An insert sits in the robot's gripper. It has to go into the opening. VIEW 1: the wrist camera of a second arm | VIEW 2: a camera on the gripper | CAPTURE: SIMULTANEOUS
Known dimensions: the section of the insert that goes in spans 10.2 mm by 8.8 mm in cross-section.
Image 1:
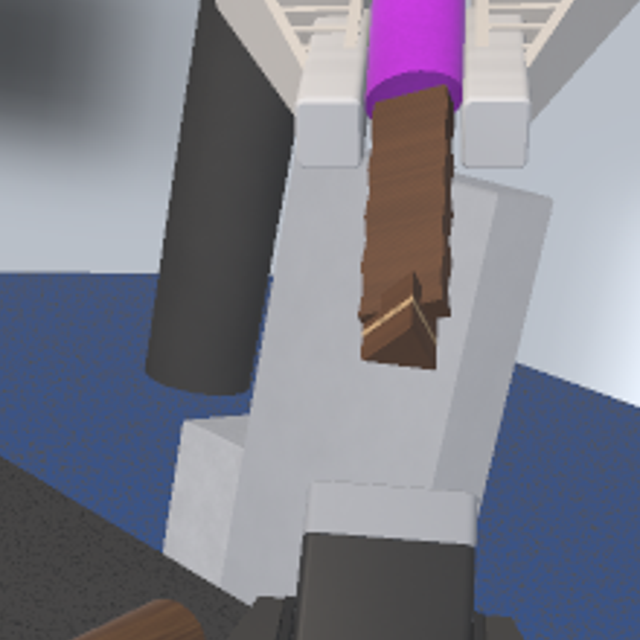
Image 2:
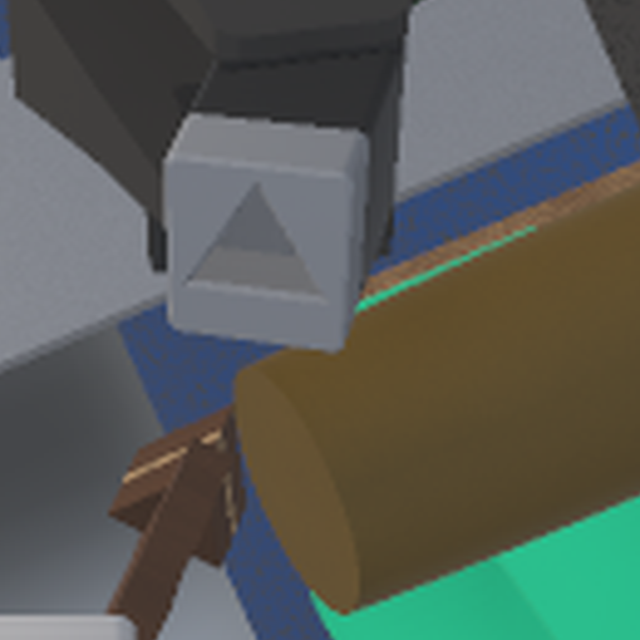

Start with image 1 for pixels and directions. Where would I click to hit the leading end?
x=402, y=353
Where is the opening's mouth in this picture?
x=389, y=521
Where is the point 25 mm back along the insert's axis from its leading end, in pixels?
x=408, y=209
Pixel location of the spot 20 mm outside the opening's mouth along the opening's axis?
x=399, y=385
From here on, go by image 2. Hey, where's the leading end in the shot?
x=207, y=449
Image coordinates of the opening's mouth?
x=255, y=258
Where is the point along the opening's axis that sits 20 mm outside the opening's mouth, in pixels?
x=199, y=392
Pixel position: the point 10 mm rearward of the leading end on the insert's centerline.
x=173, y=526
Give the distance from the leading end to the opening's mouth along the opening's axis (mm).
27.1
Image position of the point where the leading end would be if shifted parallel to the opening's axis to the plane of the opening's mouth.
x=282, y=262
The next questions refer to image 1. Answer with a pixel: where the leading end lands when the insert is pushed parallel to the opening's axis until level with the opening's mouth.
x=389, y=532
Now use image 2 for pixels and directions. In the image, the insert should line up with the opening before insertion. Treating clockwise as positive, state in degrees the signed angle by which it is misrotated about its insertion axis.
+22°
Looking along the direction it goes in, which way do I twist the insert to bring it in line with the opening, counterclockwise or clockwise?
Twist it 22° counterclockwise.
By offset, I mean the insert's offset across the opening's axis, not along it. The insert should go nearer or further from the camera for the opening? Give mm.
Further, 0.7 mm.
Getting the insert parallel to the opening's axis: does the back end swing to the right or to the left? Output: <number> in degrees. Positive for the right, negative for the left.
+1
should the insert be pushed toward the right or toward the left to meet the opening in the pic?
toward the left
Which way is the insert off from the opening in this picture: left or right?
right
